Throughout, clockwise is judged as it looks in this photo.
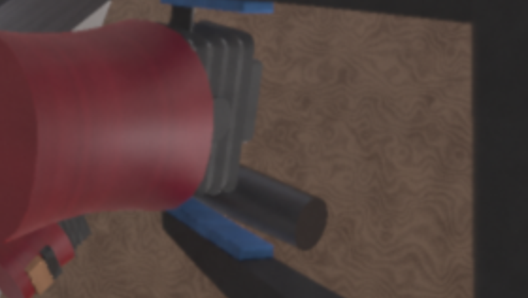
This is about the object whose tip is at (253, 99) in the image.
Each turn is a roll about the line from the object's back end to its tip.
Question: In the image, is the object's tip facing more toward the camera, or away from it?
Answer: away
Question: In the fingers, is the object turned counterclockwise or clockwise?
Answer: clockwise
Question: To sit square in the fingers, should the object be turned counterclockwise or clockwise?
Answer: counterclockwise
